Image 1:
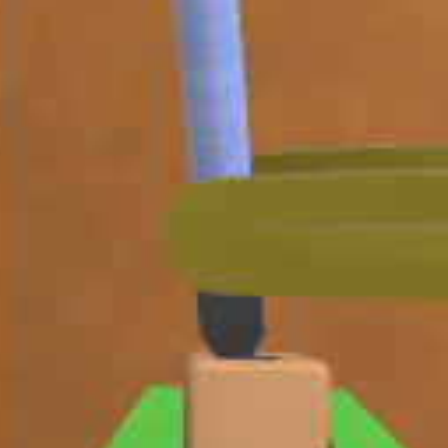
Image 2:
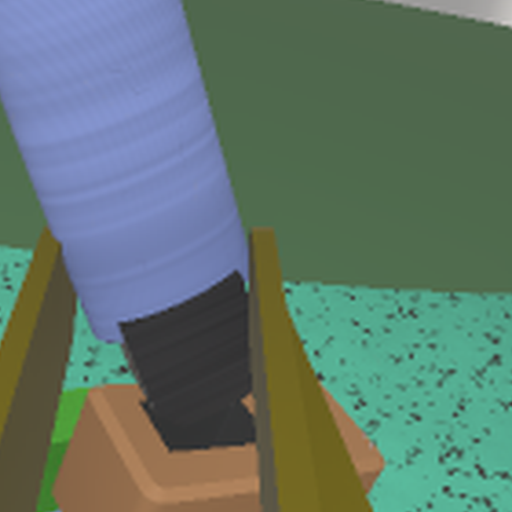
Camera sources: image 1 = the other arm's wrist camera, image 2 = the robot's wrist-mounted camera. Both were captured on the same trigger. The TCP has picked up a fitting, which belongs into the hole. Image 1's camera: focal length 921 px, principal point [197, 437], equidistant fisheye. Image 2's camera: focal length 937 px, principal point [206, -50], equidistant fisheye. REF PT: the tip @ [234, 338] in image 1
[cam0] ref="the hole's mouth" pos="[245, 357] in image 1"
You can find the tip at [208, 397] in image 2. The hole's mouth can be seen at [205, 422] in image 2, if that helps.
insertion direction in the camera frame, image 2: [-0.32, 0.93, 0.17]
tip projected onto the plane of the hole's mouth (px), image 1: [234, 356]
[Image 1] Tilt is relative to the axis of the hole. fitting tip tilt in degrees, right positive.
4
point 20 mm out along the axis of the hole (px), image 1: [247, 235]
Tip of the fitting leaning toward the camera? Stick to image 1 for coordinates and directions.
No
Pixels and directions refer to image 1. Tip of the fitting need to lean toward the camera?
Yes
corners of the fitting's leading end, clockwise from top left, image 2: [167, 399], [231, 369], [250, 395], [184, 426]
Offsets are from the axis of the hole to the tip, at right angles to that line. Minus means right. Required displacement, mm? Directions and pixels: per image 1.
-1.8 mm
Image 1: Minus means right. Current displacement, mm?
1.8 mm
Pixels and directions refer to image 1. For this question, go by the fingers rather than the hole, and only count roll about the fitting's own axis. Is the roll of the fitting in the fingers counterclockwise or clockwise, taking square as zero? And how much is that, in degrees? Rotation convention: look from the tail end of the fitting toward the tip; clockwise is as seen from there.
counterclockwise, 24 degrees
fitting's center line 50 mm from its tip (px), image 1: [209, 43]
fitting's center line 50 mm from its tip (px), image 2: [100, 78]
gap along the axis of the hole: 3.0 mm
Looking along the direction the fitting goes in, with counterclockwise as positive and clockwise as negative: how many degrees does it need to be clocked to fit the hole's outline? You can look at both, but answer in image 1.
3°
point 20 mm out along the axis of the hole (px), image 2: [257, 306]
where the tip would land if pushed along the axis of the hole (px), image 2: [201, 413]
